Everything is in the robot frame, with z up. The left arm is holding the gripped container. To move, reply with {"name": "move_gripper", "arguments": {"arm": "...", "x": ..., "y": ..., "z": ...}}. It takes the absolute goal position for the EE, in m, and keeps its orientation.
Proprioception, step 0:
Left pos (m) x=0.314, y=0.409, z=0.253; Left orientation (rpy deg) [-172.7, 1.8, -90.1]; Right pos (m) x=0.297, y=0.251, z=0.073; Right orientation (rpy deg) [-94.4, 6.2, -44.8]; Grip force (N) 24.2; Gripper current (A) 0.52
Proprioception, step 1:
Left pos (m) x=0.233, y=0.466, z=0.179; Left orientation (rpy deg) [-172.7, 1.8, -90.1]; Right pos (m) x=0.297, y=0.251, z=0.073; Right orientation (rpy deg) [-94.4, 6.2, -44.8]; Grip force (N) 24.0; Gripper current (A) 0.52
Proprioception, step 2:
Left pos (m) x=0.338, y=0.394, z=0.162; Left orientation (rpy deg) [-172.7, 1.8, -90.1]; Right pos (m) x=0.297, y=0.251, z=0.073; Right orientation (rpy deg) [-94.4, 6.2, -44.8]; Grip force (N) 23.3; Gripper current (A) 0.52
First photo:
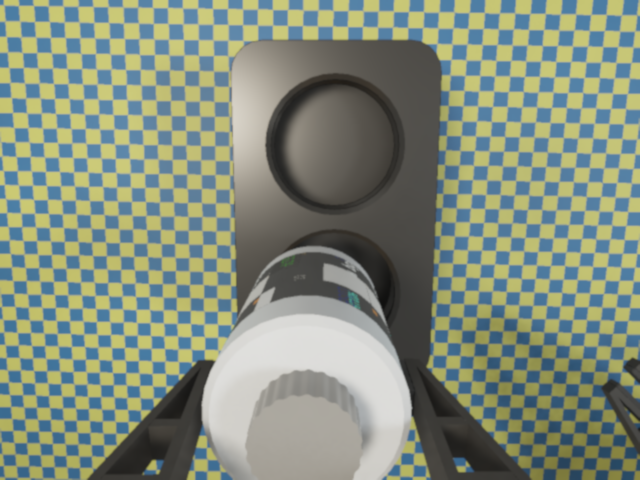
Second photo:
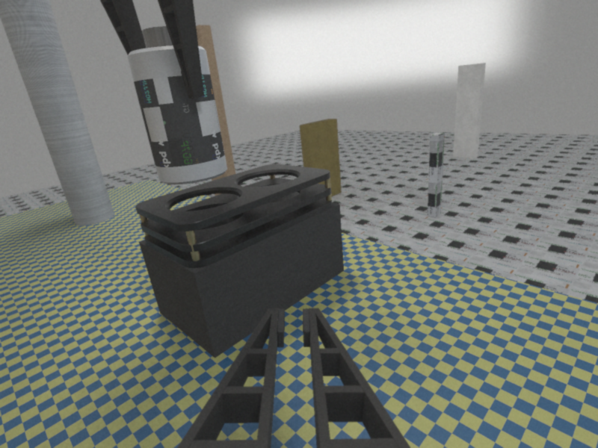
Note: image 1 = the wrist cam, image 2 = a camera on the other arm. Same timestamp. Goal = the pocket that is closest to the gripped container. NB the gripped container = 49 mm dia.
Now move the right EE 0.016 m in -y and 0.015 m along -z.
{"name": "move_gripper", "arguments": {"arm": "right", "x": 0.297, "y": 0.235, "z": 0.058}}
